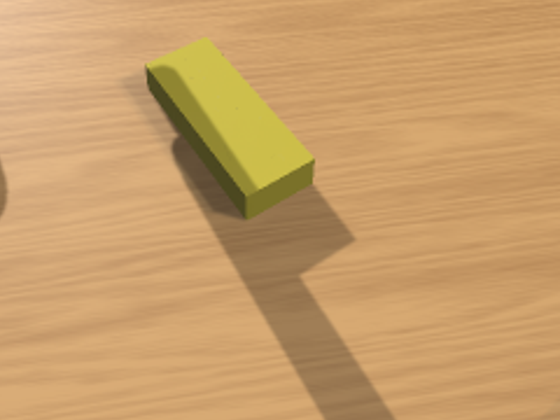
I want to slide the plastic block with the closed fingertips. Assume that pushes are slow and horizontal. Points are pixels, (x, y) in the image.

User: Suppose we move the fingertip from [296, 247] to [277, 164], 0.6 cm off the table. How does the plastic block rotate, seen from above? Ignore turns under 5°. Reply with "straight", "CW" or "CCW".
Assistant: CCW
